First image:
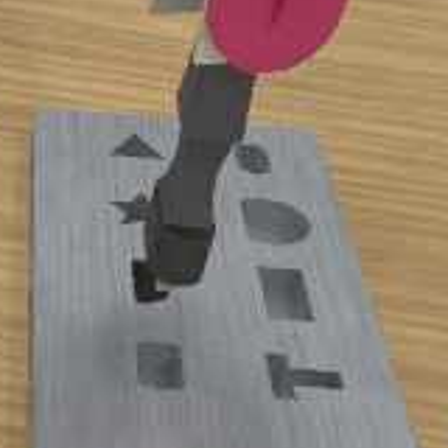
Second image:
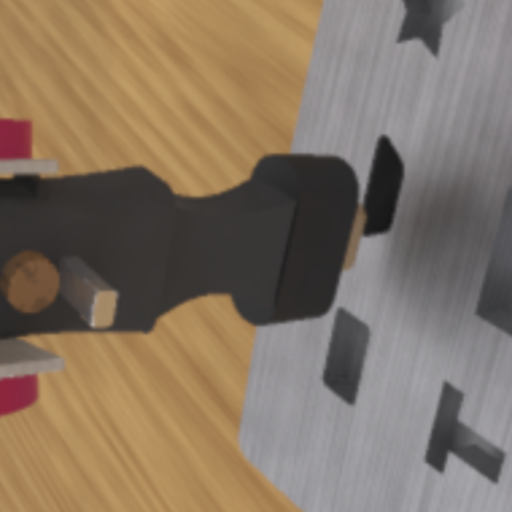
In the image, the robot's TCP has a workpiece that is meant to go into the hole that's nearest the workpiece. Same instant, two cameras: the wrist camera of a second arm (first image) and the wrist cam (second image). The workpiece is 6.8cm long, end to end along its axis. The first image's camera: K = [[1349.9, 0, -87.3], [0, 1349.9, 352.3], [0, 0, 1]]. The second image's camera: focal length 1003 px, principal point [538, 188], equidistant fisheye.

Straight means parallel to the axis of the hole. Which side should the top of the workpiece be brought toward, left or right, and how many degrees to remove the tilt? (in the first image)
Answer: Left, 3°
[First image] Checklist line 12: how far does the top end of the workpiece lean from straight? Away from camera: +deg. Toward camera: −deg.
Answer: 2°
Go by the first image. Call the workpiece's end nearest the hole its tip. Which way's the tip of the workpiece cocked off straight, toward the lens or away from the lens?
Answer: Toward
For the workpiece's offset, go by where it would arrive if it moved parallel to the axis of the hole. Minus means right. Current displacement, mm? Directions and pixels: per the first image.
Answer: -3 mm
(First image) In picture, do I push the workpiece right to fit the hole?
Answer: No
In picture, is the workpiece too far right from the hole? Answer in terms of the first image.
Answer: Yes
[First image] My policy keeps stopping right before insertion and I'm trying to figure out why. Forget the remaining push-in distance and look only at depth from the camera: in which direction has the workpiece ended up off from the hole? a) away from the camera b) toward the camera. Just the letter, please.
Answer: b
